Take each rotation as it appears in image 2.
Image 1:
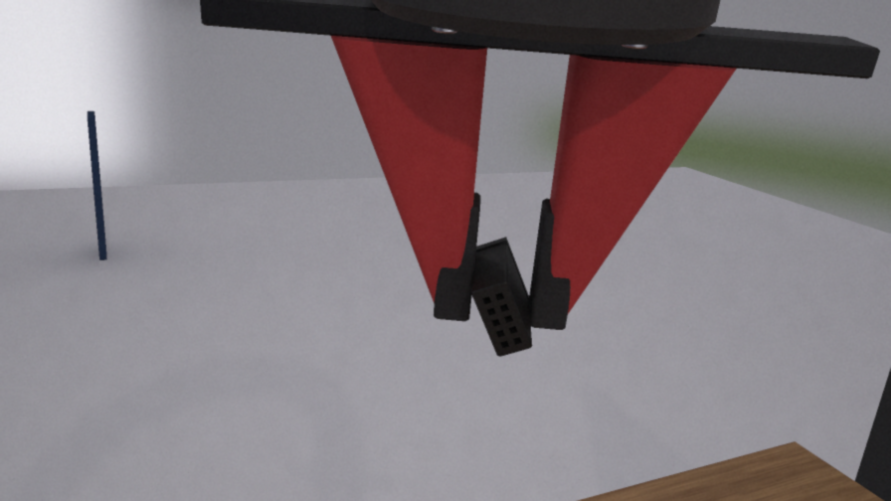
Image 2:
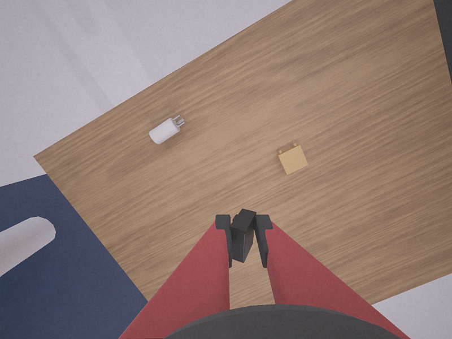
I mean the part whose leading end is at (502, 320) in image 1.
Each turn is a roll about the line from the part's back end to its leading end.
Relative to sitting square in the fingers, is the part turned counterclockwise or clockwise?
clockwise
